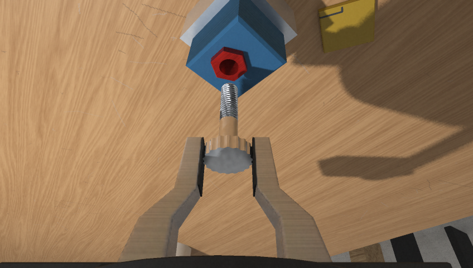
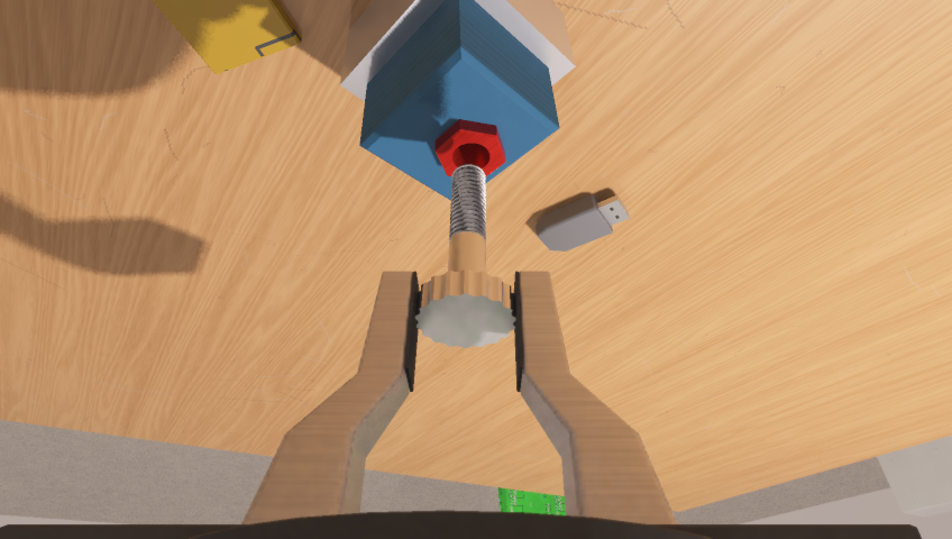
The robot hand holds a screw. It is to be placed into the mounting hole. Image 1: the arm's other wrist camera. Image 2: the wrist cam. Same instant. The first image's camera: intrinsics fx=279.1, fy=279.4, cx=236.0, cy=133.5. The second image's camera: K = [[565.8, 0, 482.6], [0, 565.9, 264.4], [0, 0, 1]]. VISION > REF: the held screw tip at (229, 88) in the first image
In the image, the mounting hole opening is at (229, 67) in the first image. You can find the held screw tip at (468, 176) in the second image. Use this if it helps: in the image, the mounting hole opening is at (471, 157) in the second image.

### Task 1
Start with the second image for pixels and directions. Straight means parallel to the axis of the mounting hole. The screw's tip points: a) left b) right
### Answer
b
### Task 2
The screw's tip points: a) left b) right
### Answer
b
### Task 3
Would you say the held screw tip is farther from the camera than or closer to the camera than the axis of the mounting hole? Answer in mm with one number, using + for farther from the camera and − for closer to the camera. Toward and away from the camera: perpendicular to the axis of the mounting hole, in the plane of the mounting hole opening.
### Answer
-4
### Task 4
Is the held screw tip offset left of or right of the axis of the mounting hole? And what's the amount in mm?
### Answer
1 mm left
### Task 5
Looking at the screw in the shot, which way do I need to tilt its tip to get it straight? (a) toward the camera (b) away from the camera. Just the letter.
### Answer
a
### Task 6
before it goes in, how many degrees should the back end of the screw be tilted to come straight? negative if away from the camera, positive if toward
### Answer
-2°
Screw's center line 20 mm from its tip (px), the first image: (228, 121)
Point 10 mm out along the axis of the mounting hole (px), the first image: (227, 80)
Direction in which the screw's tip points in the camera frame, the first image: [0.00, -0.79, 0.61]
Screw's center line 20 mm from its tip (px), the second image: (467, 241)
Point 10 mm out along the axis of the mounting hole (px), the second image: (472, 186)
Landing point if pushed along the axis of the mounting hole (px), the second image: (467, 144)
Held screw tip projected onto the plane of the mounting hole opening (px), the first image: (230, 74)
